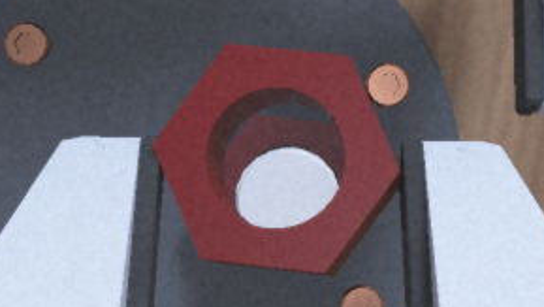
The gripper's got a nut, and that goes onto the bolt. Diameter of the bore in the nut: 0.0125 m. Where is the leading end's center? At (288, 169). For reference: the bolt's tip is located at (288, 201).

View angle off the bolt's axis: 2°
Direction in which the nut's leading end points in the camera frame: [0.11, 0.02, 0.99]
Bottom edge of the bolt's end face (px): (288, 253)

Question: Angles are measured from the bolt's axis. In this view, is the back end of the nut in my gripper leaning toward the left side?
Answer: Yes

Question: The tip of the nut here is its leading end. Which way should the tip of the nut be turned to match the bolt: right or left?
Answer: Left

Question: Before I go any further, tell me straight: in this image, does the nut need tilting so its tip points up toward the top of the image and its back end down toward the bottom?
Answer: Yes

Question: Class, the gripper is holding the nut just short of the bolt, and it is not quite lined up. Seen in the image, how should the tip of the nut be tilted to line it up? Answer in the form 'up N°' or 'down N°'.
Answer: up 7°
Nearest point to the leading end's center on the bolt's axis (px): (289, 211)
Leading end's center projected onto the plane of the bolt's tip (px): (287, 165)

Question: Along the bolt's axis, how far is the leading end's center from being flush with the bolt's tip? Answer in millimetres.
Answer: Unclear from nearly end-on: probably 11 to 30 mm. A look from the side would help.

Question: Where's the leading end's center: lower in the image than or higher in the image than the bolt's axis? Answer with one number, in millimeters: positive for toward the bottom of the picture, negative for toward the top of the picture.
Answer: -4.0
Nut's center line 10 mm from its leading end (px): (275, 157)
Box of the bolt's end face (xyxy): [236, 149, 339, 253]
